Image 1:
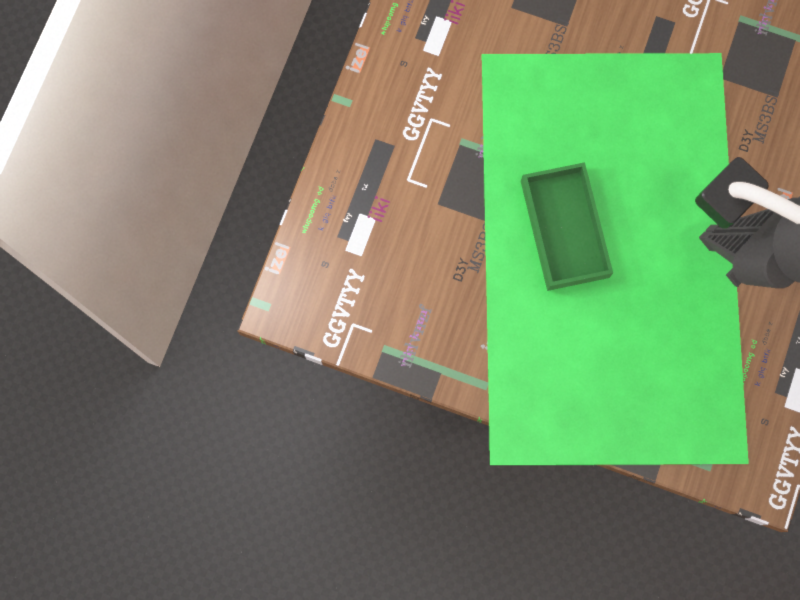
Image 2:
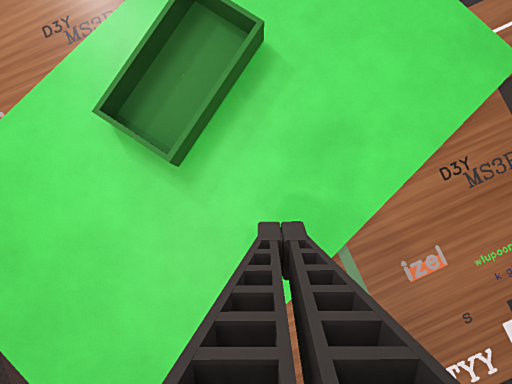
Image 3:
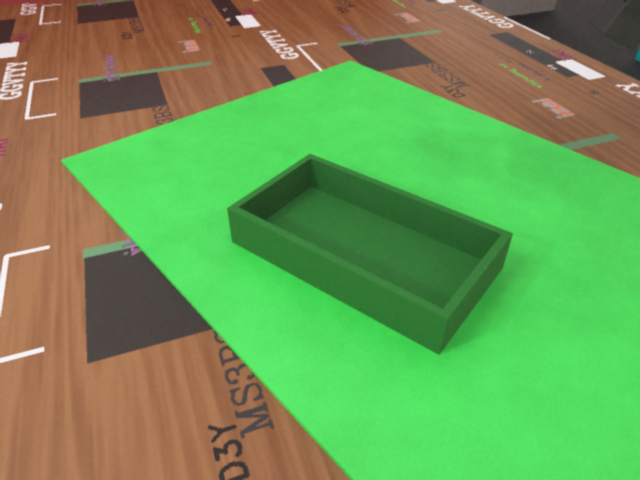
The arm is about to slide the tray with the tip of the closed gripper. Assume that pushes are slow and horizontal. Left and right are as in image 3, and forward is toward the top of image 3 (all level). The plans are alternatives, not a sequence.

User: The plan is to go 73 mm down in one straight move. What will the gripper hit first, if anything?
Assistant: Nothing

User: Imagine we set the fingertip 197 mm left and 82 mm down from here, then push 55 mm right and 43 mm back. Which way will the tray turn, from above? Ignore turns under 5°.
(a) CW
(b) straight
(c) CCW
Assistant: b

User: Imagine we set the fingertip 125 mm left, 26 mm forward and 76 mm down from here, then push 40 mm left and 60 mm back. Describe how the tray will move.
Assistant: It slides, and turns counterclockwise by about 35° (seen from above).
